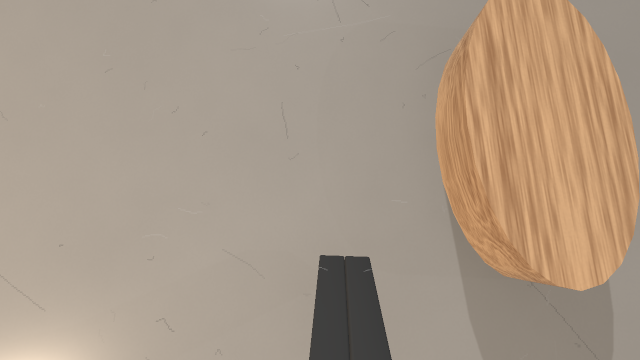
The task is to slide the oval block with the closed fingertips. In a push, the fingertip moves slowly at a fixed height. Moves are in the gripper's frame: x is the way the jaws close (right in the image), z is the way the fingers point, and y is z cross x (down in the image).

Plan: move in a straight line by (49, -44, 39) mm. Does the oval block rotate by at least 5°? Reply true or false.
true

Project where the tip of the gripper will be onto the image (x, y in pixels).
(487, 101)
